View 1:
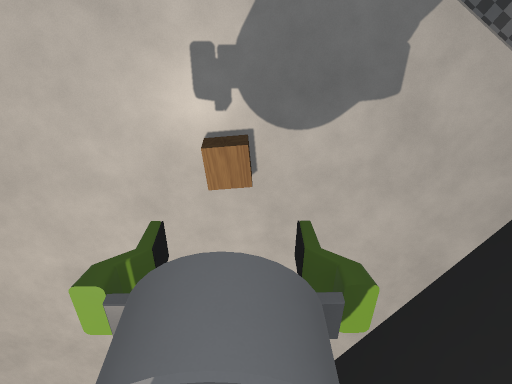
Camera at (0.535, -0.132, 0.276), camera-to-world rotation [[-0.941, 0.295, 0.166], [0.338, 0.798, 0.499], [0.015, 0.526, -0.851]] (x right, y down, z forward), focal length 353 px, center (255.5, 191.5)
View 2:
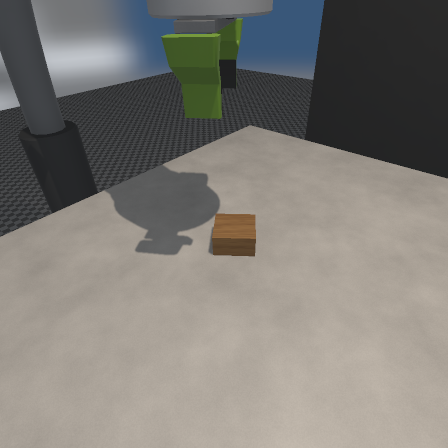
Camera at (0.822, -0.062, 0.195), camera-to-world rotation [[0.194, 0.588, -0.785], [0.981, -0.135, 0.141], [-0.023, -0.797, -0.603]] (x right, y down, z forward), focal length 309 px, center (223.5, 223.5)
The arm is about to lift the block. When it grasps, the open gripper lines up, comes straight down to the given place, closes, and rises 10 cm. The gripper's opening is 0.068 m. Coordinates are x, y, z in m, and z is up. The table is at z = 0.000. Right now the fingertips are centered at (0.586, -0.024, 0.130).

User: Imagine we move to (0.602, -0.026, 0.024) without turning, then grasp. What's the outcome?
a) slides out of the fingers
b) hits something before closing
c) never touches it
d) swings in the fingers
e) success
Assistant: c

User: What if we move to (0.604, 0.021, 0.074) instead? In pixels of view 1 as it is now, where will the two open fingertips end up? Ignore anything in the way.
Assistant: (188, 242) and (280, 241)

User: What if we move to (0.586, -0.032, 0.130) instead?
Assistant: (159, 227) and (291, 226)

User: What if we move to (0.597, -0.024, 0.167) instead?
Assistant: (126, 298) and (279, 297)

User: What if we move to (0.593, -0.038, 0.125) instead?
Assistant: (142, 216) and (272, 215)
